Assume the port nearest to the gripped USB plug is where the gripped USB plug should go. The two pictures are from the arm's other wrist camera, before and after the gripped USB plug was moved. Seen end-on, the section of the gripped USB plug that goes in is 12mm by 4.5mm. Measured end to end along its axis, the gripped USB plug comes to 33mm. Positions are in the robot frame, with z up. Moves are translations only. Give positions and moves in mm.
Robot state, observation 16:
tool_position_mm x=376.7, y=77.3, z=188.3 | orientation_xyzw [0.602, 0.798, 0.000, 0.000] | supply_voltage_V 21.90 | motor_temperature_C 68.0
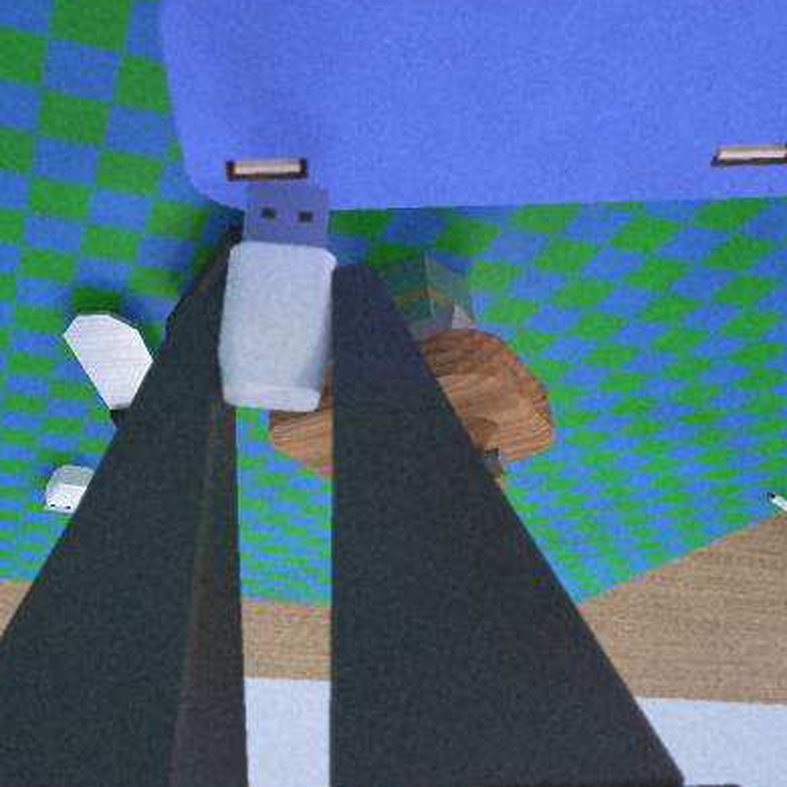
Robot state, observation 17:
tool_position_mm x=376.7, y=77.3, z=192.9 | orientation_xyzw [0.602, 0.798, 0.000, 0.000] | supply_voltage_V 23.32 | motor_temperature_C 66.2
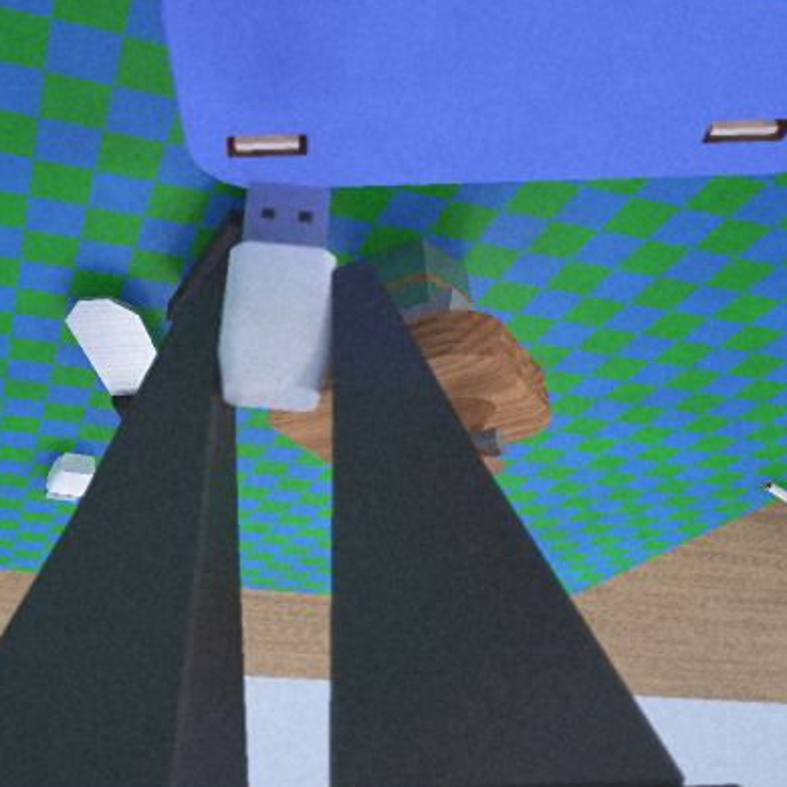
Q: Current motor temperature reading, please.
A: 66.2 C
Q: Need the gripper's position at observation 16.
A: x=376.7, y=77.3, z=188.3
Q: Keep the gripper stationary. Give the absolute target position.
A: x=376.7, y=77.3, z=192.9
